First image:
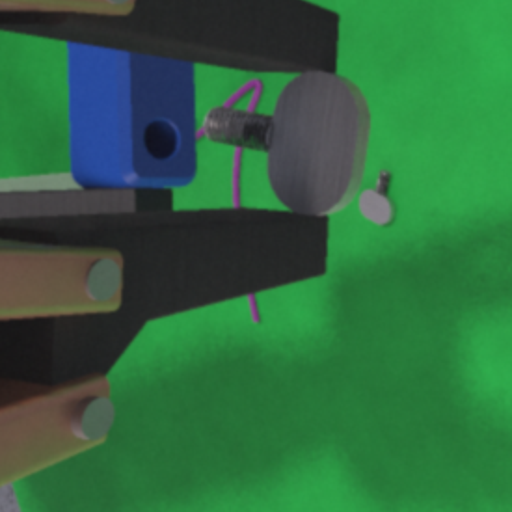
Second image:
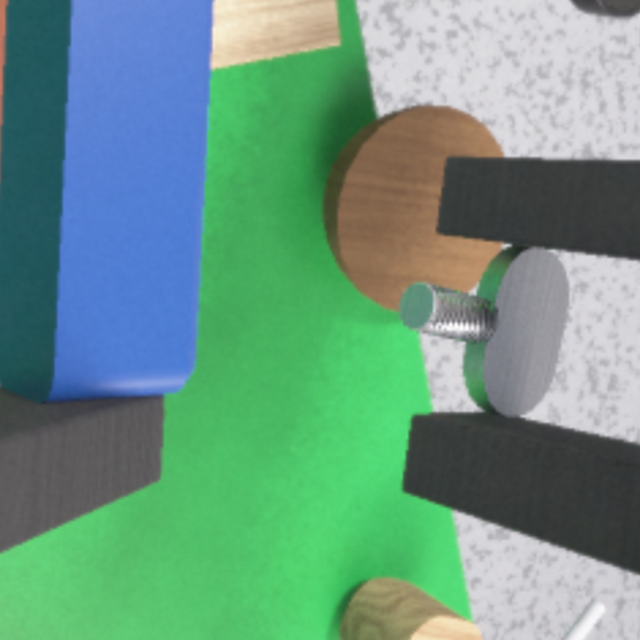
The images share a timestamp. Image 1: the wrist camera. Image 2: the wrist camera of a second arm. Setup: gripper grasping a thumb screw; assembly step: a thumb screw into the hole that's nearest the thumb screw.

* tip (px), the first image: (215, 123)
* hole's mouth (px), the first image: (162, 139)
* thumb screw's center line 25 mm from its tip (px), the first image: (347, 149)
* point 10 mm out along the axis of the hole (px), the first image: (198, 135)
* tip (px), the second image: (416, 305)
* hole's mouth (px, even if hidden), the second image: (170, 307)
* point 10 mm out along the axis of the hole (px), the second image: (250, 304)
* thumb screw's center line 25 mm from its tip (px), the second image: (540, 335)
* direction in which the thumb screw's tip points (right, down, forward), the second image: [-0.58, -0.21, -0.79]
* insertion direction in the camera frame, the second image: [-0.74, -0.02, -0.67]
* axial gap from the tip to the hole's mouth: 26.3 mm
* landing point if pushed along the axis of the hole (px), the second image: (213, 313)
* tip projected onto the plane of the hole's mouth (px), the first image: (114, 134)

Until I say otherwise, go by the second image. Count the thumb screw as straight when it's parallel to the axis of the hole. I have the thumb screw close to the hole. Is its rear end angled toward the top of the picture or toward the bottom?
Bottom

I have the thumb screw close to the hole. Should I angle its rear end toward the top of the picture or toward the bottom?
Top

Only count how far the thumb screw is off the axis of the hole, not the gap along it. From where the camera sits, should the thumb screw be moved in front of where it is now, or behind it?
behind

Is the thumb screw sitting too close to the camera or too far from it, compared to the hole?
Too close

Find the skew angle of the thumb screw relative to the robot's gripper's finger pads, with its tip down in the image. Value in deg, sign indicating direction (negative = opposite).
-6

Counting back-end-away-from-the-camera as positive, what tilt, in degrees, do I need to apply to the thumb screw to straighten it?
-12 degrees

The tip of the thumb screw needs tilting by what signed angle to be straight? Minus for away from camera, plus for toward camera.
-12°
